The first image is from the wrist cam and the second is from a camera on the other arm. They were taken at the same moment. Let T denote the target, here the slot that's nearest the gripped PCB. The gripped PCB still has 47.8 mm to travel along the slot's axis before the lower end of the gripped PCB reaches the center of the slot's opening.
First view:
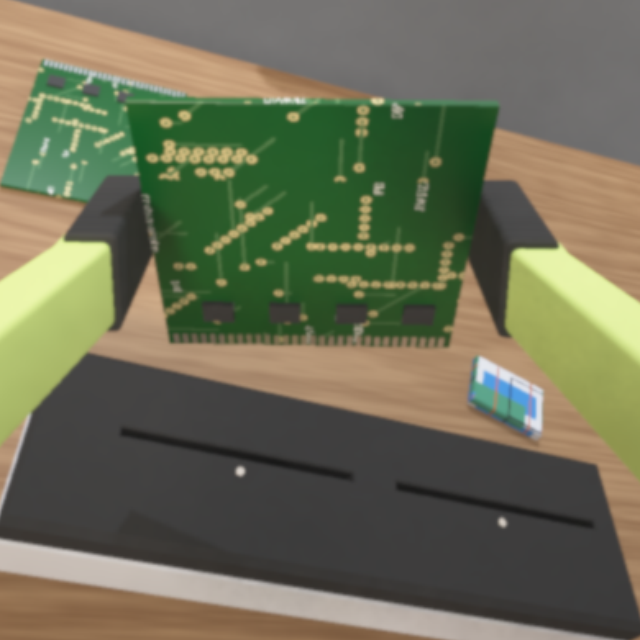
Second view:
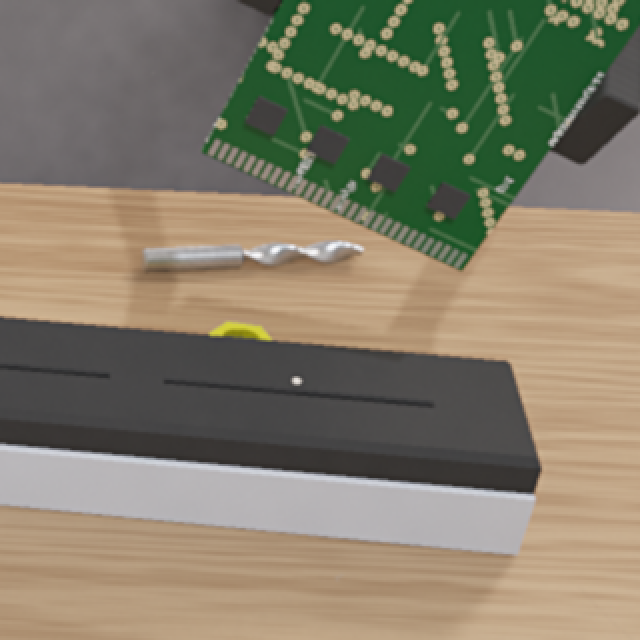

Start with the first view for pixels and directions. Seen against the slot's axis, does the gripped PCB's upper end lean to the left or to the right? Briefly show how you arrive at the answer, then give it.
Leading end at (309, 342)
50 mm back along its center line: (310, 184)
If it were straight, that would be at (408, 199)
The difference has a component of 93.3 px to the left
At about 5.19 px/mm, that's 93.3 / 5.19 = 18.0 mm
Its upper end leans asin(18.0 / 50) = 21° that way, so its leading end points to the right
Final answer: left
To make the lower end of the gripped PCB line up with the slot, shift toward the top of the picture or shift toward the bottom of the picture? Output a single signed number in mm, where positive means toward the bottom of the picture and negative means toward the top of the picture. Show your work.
Leading end at (309, 342), slot at (241, 454)
Gap along the axis ≈ 47.8 mm
Pushed straight in, it lands at (241, 440)
Its miss has a component of 14.0 px toward the top of the picture
Scale that way ≈ 3.95 px/mm
Offset = 14.0 / 3.95 = 3.5 mm
Final answer: 3.5
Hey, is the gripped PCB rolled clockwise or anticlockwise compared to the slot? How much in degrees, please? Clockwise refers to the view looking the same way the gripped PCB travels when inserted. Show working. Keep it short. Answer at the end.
Across its leading end, its midline runs from (174, 340) to (443, 345)
Matched to the slot, that would run from (174, 340) to (443, 345)
So it's rolled about 0°
Final answer: 0°
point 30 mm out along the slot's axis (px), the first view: (282, 397)
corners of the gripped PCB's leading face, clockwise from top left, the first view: (175, 337), (443, 341), (444, 348), (174, 344)
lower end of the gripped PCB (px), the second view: (333, 211)
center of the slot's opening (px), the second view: (297, 392)
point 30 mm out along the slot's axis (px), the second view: (317, 278)
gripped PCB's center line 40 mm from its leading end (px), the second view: (441, 40)
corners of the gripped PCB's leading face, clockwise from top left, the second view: (205, 151), (456, 266), (457, 270), (205, 154)
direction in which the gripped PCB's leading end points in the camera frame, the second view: [-0.39, 0.70, 0.60]
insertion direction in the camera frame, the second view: [-0.03, 0.79, 0.61]
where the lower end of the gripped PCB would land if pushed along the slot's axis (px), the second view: (299, 400)
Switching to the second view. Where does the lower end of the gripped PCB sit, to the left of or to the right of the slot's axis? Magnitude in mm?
right, 0.8 mm
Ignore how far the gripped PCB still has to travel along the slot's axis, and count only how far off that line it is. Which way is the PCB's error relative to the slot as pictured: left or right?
Right
